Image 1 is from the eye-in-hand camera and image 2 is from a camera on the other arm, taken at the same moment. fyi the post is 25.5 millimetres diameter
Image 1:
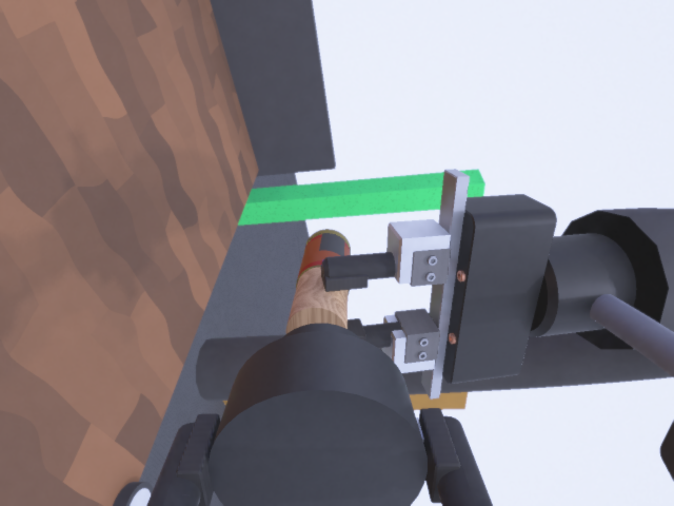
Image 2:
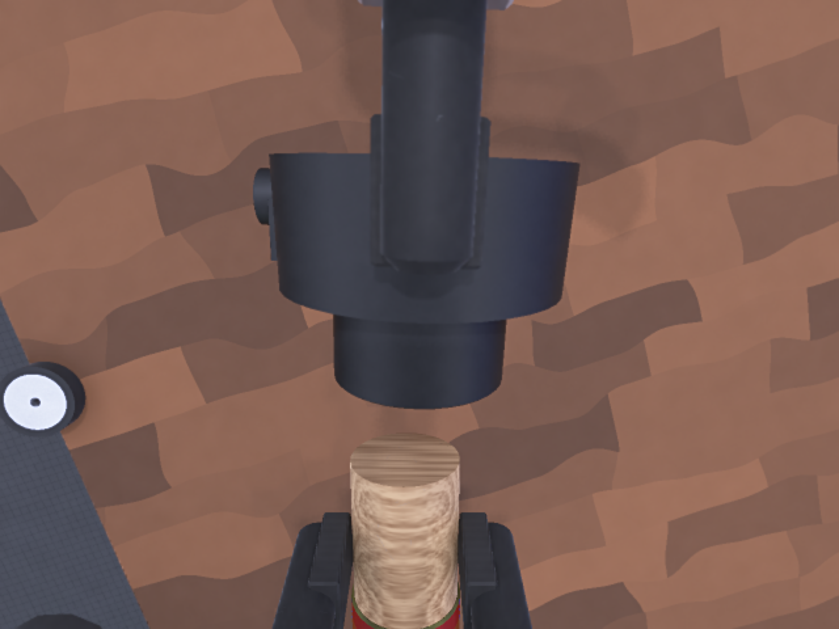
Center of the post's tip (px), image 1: (316, 333)
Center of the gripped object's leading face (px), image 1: (320, 363)
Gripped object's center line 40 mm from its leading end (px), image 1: (319, 461)
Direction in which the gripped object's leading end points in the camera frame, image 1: [-0.03, -0.41, 0.91]
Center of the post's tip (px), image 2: (405, 457)
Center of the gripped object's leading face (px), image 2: (418, 372)
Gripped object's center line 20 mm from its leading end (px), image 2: (420, 281)
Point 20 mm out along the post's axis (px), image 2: (404, 375)
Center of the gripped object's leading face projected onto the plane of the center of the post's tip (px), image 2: (418, 464)
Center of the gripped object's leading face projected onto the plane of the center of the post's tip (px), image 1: (324, 327)

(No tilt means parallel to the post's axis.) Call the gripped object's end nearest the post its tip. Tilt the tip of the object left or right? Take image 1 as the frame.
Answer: Right

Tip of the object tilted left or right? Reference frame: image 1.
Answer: Left

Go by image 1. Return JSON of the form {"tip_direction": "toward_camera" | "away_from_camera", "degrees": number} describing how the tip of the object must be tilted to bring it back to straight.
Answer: {"tip_direction": "toward_camera", "degrees": 2}

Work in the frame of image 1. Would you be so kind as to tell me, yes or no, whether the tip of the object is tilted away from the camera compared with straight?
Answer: Yes

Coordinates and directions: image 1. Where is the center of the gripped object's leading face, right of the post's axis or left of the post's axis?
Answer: Right

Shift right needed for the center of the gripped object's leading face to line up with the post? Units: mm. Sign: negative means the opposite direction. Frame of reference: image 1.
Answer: -3.2

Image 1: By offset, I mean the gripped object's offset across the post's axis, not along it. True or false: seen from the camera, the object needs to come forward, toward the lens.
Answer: False

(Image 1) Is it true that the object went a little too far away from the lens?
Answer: No
